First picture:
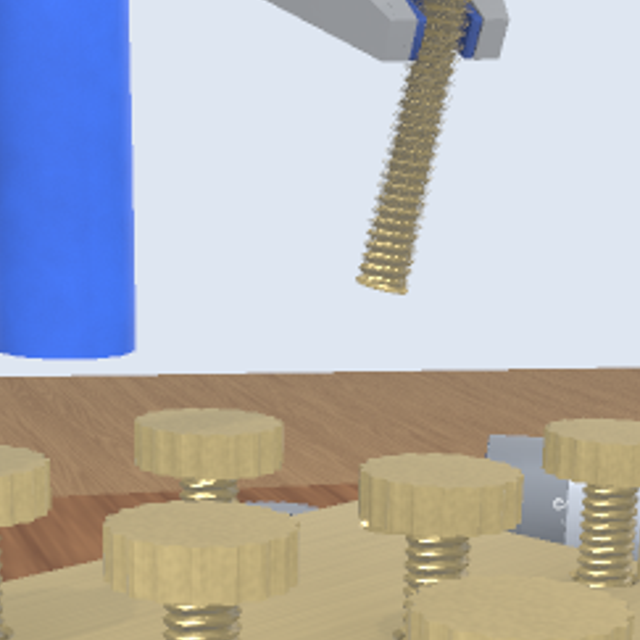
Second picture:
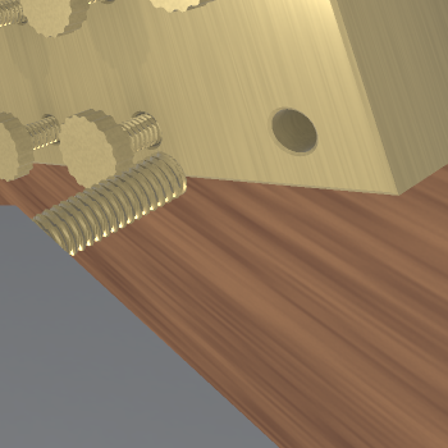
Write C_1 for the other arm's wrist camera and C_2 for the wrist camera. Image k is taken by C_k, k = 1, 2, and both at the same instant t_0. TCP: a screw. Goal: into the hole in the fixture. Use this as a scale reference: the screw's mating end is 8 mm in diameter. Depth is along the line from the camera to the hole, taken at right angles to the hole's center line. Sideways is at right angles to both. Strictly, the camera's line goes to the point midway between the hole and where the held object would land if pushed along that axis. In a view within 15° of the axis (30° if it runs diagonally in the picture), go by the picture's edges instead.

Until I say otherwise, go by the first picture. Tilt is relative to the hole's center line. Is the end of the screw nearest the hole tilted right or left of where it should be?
left
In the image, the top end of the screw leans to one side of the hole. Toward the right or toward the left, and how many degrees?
Toward the right, 11°
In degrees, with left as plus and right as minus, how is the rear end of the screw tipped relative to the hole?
-11°
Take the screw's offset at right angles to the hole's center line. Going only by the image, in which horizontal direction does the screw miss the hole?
Leftward
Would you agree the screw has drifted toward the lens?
Yes
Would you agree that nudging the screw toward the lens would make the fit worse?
Yes
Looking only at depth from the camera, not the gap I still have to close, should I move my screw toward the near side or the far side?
Toward the far side.
